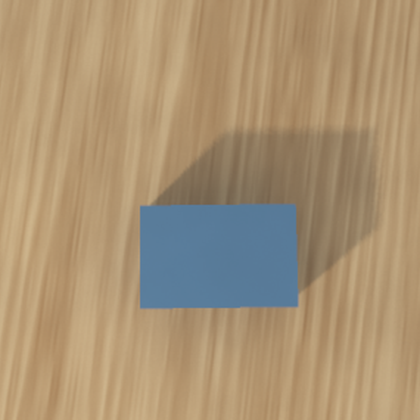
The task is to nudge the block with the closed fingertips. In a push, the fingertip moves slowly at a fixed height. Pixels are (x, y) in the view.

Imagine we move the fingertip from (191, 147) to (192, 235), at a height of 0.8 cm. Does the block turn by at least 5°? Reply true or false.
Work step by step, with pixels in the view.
In the view, it goes mostly down.
The center of mass is at (216, 256).
The push's line passes left of the center of mass.
Pushing down, left of the center of mass, turns it counterclockwise.
Answer: true
